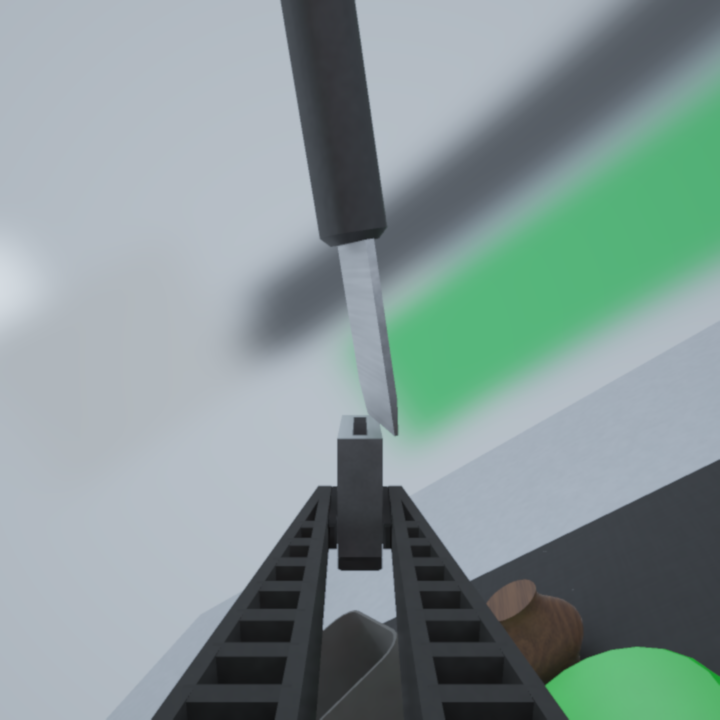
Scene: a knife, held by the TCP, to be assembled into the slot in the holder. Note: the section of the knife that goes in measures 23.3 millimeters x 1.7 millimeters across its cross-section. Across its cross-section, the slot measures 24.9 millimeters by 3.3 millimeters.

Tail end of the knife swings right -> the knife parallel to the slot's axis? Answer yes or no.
Yes
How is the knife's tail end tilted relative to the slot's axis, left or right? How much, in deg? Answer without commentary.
9° left
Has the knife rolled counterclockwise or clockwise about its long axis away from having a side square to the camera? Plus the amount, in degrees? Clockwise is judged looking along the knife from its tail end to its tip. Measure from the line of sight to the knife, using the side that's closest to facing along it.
15° counterclockwise
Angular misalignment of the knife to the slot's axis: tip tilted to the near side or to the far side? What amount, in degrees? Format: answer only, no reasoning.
8° to the far side
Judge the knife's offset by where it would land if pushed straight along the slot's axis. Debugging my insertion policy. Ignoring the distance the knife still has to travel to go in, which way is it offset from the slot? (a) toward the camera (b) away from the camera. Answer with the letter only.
a
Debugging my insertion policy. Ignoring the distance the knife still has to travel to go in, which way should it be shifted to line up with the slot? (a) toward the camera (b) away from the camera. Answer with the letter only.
b
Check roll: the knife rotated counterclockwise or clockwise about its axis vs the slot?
Counterclockwise
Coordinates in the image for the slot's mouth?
(360, 425)
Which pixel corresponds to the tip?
(381, 423)
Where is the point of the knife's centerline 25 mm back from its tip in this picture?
(365, 314)
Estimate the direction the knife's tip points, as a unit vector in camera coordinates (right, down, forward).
[0.15, 0.97, 0.19]
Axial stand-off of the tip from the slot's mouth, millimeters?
1.5 mm
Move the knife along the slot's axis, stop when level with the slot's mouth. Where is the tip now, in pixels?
(381, 430)
